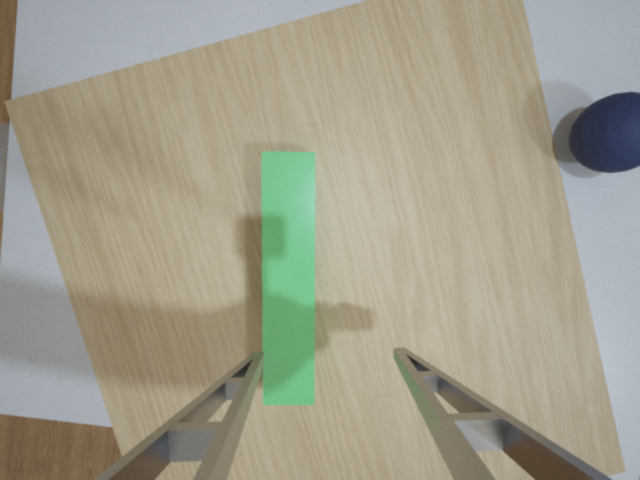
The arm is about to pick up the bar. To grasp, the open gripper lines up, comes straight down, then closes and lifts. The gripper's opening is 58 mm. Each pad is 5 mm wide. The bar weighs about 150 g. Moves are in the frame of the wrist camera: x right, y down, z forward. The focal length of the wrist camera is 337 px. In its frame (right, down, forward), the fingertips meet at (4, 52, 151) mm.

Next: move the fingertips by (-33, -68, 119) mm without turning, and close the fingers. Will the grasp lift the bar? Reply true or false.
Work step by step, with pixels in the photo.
Open fingertips: (247, 220) and (320, 218)
Their height above the table: 10 mm
Way in: clear.
The fingers overlap it by 11 mm from their tips.
Width at the pads: 40 mm
Once gripped, the pads press on it head-on.
Weight: about 150 g
Center of mass: (289, 279), 48 mm horizontally from the middle of where it's gripped
The pads can hold that.
Answer: true
